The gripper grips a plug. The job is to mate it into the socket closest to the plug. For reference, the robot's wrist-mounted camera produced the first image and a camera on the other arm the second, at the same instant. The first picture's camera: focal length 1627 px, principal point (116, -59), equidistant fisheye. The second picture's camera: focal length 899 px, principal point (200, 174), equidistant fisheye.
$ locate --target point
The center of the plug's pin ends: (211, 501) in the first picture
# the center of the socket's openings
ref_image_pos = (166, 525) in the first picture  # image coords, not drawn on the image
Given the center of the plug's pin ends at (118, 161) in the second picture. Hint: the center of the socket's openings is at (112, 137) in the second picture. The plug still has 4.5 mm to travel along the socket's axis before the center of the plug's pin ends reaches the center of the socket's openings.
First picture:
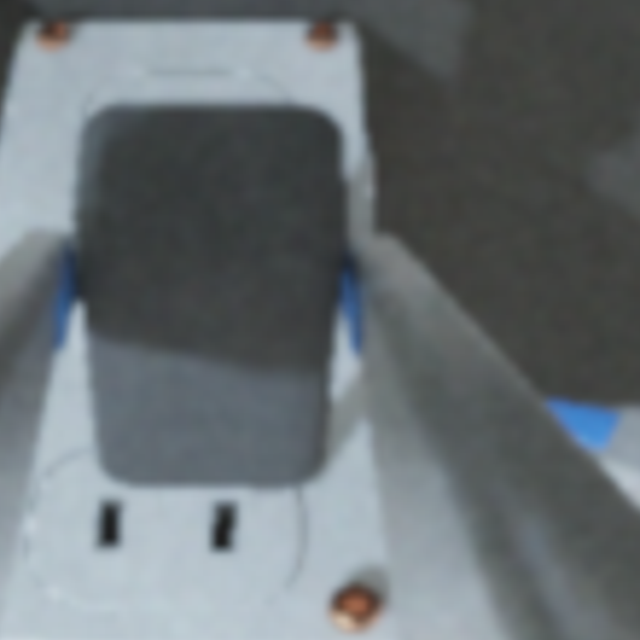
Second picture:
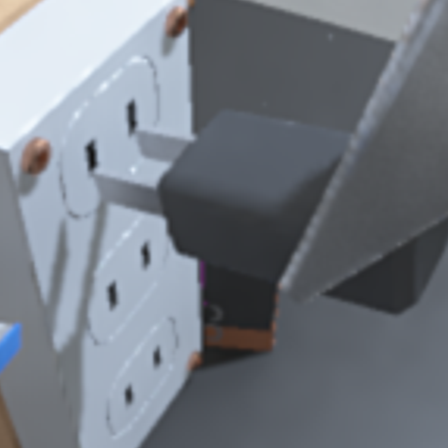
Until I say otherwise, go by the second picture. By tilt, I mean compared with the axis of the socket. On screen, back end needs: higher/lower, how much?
Lower, 6°

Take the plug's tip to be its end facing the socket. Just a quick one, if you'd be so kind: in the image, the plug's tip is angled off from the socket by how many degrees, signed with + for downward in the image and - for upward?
+6°

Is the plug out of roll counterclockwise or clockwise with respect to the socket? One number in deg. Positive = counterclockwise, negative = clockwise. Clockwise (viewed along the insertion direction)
0

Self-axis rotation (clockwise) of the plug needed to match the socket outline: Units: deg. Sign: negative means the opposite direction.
0

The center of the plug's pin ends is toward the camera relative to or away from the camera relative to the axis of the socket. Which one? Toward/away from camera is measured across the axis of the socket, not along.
toward

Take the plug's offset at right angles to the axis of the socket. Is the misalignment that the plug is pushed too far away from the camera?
No

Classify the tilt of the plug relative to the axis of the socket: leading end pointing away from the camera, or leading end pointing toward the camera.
away

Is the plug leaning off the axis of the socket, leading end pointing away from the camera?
yes
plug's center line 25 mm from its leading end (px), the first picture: (211, 374)
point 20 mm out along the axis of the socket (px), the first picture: (162, 404)
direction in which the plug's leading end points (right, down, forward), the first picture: [0.04, 0.76, 0.65]
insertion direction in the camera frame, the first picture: [0.04, 0.86, 0.51]
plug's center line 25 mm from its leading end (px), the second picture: (245, 191)
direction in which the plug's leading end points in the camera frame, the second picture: [-0.85, -0.20, 0.49]
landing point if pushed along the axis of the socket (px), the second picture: (96, 153)
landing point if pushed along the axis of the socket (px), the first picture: (211, 526)
